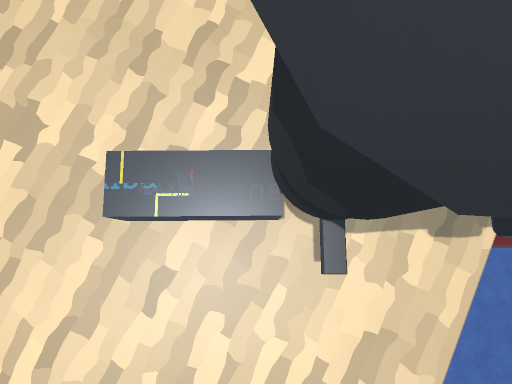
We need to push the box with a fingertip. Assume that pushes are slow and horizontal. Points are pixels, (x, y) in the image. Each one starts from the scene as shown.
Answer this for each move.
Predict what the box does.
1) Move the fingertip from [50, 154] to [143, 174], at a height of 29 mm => It slides along with almost no turn.
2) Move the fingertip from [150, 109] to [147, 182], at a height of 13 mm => It slides, and turns counterclockwise by about 20° (seen from above).
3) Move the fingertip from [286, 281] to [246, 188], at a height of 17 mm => It slides, and turns counterclockwise by about 25° (seen from above).
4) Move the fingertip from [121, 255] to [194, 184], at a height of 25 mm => It slides, and turns clockwise by about 10° (seen from above).
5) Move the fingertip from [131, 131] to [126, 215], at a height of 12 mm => It slides, and turns counterclockwise by about 35° (seen from above).
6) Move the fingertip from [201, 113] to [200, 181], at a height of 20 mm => It slides along with almost no turn.
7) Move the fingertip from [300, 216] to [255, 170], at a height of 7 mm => It slides, and turns counterclockwise by about 15° (seen from above).
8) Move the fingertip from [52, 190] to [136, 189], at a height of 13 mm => It slides along with almost no turn.
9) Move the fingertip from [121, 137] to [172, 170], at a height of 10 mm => It slides, and turns counterclockwise by about 15° (seen from above).
